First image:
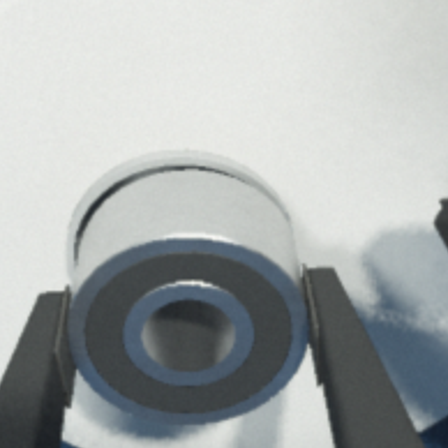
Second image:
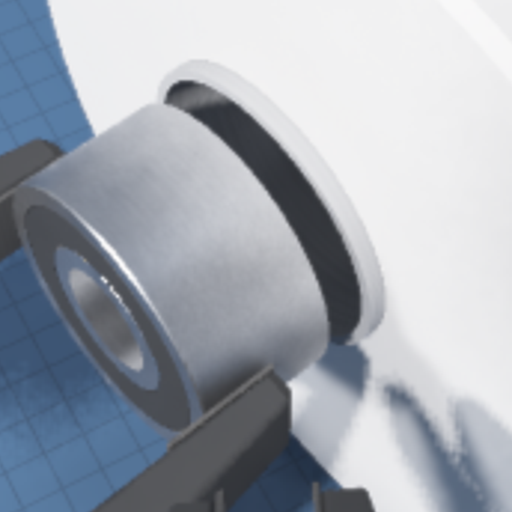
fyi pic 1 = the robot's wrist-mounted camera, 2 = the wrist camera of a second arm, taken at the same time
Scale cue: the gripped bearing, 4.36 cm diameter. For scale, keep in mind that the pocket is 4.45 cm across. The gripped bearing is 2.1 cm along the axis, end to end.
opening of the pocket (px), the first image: (180, 255)
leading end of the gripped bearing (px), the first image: (188, 264)
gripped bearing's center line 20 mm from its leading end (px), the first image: (188, 331)
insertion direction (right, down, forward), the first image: [-0.03, -0.46, 0.89]
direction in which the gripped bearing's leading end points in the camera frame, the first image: [-0.02, -0.44, 0.90]
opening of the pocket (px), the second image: (258, 211)
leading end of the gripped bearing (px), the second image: (226, 235)
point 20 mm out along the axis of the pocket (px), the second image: (150, 288)
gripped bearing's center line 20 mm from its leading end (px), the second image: (113, 314)
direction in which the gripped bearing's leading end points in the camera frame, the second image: [0.75, -0.52, 0.39]
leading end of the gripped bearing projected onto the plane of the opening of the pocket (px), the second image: (267, 206)
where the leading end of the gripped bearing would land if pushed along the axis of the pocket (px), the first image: (187, 241)
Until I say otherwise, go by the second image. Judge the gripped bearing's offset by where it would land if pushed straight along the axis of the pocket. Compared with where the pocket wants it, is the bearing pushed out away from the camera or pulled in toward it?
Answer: Pulled in
